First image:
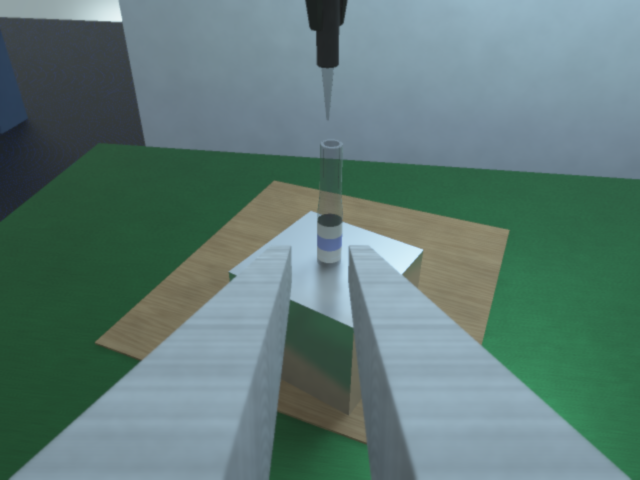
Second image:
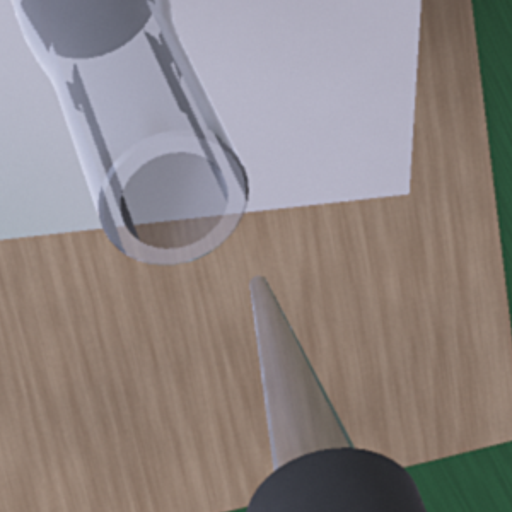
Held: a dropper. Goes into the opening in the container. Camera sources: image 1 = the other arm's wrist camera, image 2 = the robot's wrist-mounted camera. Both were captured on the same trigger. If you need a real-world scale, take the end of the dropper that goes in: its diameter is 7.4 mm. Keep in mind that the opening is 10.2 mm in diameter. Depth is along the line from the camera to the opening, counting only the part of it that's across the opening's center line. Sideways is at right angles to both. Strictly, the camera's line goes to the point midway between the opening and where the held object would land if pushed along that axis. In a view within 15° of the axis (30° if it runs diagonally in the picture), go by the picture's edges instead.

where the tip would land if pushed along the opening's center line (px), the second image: (219, 199)
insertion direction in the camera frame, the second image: [-0.01, -0.54, 0.84]
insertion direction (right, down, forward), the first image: [-0.01, 0.83, 0.55]
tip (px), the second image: (258, 282)
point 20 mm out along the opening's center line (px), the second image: (218, 306)
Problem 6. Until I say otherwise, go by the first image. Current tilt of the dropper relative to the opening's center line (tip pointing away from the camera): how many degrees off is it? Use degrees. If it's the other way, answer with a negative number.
-4
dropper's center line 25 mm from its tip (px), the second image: (313, 457)
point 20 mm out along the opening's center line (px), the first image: (332, 112)
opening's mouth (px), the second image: (174, 201)
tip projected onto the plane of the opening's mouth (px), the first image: (327, 145)
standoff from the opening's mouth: 16.2 mm
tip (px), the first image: (327, 120)
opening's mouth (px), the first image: (331, 143)
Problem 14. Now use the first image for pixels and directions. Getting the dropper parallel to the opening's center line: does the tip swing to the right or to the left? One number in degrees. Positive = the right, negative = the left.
-1
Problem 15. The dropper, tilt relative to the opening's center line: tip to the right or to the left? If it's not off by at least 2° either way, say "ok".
ok
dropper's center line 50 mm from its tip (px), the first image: (327, 30)
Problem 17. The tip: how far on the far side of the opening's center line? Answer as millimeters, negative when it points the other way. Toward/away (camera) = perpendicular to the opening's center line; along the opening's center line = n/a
-3.4
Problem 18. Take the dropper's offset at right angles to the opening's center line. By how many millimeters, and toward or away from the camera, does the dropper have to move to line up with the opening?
3.4 mm away from the camera.
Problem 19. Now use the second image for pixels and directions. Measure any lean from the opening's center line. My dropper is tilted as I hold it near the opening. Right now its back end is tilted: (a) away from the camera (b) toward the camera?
a
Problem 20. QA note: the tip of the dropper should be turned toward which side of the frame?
Left
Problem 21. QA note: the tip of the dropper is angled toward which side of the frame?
Right
